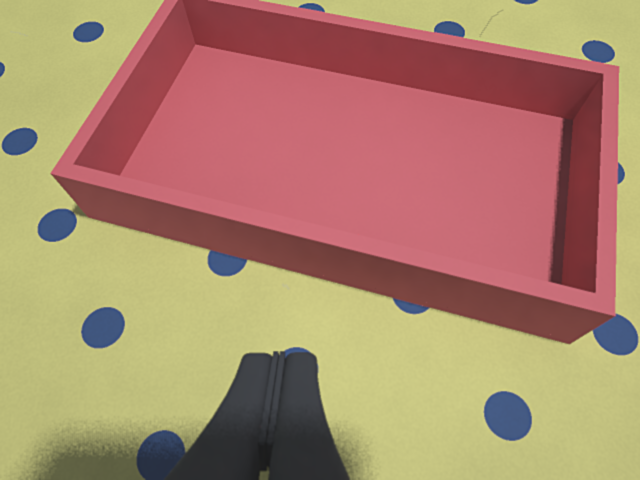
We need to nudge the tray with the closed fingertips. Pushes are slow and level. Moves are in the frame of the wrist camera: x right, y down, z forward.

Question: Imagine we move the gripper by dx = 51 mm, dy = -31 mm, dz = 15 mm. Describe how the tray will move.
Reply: It slides, and turns counterclockwise by about 20° (seen from above).

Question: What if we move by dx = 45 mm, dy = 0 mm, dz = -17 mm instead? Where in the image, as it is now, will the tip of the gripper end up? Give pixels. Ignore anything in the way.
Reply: (522, 386)

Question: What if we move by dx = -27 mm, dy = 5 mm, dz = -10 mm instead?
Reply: (136, 401)

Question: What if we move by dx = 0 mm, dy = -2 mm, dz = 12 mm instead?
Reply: (284, 340)
